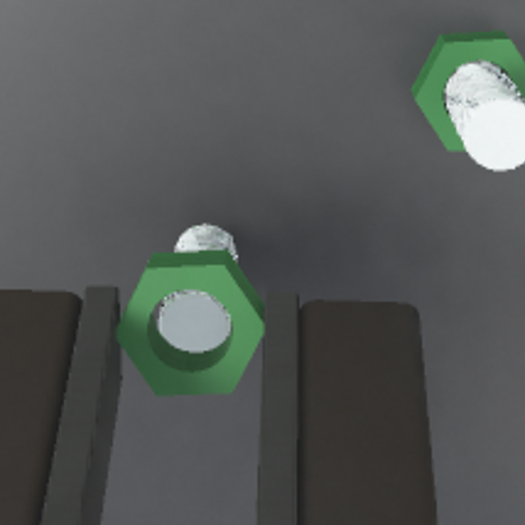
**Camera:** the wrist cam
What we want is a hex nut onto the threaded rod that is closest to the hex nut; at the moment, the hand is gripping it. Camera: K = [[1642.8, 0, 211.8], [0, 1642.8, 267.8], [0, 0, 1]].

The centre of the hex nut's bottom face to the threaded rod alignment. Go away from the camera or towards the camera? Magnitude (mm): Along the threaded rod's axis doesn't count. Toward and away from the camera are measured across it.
Away, 4 mm
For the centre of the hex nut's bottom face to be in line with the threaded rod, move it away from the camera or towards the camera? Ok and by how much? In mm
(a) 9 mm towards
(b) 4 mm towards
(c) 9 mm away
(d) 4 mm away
d
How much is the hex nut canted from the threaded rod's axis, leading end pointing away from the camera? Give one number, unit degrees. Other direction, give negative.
+3
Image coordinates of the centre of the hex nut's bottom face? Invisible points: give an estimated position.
(194, 312)
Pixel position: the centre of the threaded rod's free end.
(193, 327)
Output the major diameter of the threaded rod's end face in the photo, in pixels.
71 px
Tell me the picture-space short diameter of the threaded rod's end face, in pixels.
67 px
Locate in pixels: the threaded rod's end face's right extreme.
(229, 333)
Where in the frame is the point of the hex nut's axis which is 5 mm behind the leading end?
(189, 330)
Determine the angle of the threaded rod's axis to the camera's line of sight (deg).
19°
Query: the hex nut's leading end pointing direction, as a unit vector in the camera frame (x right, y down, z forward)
[0.06, -0.24, 0.97]
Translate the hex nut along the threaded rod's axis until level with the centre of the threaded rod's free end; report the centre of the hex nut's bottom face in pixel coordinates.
(201, 277)
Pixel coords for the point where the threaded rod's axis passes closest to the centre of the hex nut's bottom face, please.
(187, 365)
